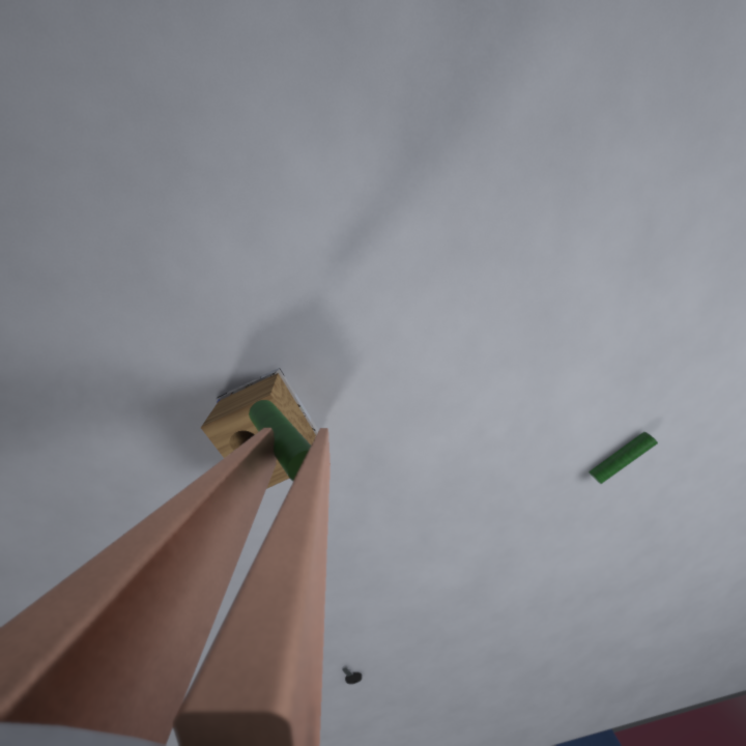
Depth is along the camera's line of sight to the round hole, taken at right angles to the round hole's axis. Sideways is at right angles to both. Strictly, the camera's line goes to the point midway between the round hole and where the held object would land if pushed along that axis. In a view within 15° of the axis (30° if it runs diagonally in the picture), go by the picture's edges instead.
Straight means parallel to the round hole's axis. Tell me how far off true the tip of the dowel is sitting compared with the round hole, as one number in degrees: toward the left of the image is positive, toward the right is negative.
20.9°

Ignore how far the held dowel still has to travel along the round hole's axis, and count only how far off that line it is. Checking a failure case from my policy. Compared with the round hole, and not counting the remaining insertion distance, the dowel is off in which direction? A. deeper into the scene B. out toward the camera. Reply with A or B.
B

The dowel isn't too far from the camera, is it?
No, it isn't.

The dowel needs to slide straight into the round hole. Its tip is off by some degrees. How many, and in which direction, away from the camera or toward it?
12.7 degrees, away from the camera.

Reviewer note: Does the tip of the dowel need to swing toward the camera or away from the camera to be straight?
The tip needs to swing 12.7° toward the camera.

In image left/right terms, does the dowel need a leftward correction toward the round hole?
Yes

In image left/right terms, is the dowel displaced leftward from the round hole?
No
